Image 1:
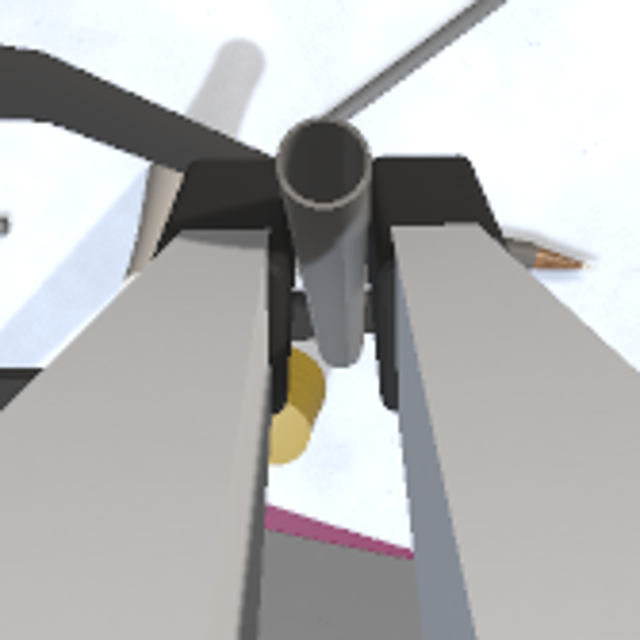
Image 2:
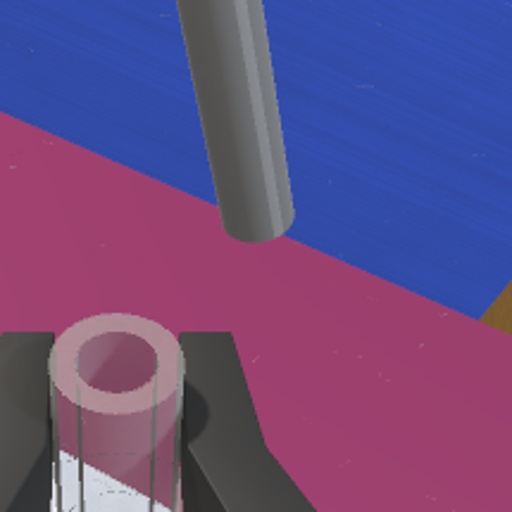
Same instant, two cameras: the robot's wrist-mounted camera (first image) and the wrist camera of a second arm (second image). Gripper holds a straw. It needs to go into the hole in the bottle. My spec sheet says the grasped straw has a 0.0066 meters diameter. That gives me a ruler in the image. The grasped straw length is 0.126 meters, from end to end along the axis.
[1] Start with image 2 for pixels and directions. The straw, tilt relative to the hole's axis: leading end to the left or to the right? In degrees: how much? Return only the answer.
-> 12° right
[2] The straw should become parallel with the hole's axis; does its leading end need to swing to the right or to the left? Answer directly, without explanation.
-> Left
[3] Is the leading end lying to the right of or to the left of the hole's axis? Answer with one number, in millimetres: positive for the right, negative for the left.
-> 13
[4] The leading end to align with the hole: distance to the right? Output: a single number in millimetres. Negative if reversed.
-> -13
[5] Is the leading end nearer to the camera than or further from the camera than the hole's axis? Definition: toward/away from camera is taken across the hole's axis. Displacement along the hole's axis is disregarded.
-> Further
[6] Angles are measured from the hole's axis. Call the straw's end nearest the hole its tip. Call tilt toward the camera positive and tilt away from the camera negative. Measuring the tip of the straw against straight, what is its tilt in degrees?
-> -2°
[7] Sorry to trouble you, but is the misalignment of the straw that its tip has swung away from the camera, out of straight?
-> Yes
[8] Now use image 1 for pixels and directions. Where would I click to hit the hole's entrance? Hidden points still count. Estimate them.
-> (336, 254)
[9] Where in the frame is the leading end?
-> (340, 346)
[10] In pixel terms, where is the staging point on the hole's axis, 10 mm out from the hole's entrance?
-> (336, 257)
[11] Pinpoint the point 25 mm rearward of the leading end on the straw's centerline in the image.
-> (338, 327)
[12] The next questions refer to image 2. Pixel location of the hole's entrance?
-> (116, 361)
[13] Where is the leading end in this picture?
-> (257, 217)
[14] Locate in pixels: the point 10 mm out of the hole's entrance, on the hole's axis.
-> (116, 290)
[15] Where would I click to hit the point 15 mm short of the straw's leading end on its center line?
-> (234, 86)
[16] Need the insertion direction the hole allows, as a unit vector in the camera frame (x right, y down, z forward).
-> [0.00, 0.75, 0.66]
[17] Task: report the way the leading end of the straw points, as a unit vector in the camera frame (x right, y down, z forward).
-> [0.20, 0.73, 0.66]
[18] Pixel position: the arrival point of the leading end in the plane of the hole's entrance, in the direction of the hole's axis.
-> (243, 356)
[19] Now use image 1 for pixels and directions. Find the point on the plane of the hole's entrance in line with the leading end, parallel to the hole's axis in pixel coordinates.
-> (339, 334)
